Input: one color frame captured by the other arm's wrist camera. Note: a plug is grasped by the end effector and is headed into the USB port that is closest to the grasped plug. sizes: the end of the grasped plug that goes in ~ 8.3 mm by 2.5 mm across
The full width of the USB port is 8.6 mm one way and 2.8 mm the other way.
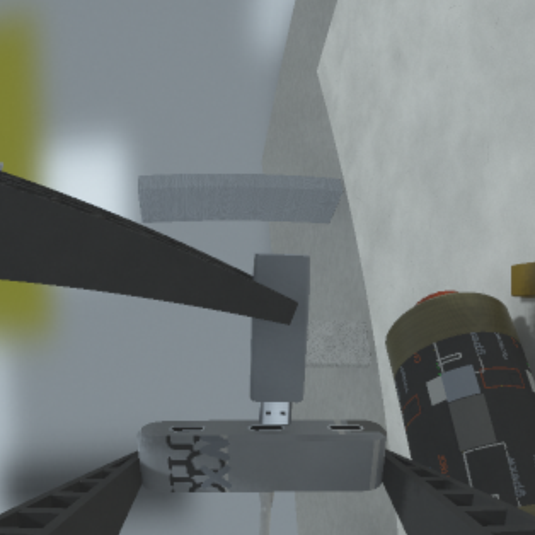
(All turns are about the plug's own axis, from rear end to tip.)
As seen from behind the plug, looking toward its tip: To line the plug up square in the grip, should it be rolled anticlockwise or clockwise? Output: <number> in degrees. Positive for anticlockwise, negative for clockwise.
0
